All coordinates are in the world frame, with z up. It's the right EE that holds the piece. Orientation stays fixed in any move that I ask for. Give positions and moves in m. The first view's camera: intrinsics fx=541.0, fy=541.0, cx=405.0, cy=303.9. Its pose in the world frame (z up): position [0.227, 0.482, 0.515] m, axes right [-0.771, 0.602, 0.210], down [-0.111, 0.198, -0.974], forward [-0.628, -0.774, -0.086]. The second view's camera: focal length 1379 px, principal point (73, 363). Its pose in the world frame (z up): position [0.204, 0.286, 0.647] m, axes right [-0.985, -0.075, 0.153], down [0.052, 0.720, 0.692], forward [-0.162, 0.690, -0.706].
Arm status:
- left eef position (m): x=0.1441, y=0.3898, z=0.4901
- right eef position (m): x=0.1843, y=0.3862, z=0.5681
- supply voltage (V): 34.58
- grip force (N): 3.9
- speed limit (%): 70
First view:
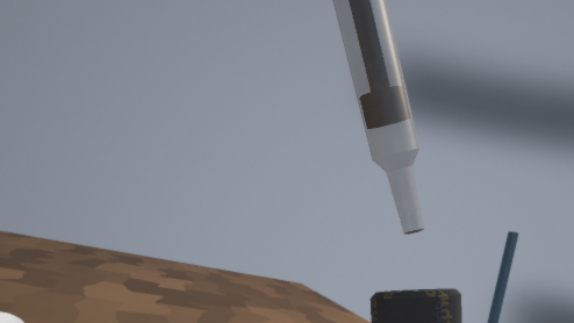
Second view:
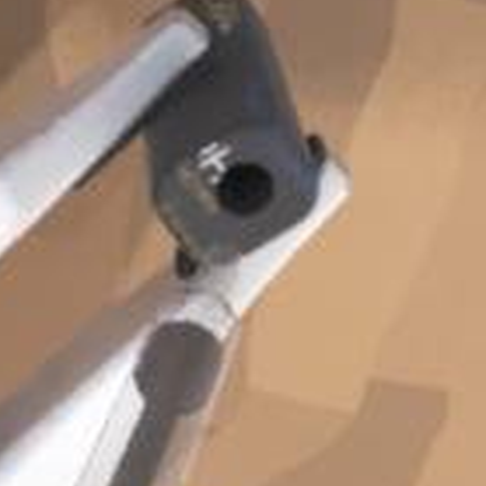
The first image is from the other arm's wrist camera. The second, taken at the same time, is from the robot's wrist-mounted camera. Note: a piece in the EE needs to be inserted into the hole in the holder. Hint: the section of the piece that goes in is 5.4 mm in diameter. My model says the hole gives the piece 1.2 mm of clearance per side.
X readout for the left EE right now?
0.1441 m
